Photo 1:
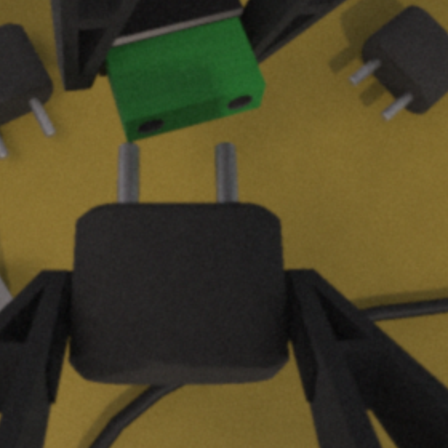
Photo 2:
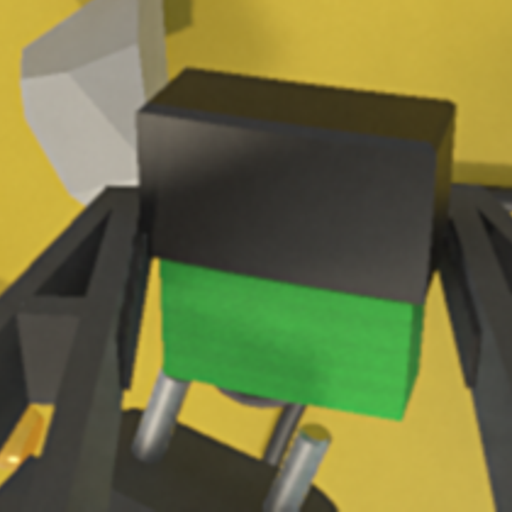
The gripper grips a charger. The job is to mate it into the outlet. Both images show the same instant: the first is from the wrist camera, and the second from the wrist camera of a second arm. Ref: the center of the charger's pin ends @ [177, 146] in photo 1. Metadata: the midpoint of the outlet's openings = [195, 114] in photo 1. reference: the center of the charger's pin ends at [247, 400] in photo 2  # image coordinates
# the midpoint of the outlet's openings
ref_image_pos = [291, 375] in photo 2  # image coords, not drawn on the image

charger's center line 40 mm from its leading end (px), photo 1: [178, 345]
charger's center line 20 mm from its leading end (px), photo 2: [203, 503]
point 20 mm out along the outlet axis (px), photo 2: [288, 492]
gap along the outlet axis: 6 mm
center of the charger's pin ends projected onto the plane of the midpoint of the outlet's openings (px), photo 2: [247, 365]
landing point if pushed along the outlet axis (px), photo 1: [169, 121]
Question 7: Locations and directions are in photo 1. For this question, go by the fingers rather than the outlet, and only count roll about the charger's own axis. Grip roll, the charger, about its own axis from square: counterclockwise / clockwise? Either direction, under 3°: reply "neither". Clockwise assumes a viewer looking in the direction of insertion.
neither
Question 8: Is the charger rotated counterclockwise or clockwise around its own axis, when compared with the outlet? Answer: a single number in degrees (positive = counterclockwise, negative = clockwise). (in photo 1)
0
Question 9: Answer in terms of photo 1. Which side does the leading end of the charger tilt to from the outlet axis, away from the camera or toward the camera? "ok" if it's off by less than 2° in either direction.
away
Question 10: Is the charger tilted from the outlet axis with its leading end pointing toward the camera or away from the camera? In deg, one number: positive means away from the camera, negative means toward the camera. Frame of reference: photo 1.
7
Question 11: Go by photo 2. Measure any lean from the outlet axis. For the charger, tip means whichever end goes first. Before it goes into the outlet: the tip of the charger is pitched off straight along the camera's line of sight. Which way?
Toward the lens
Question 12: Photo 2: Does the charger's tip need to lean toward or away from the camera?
It needs to lean away from the camera.
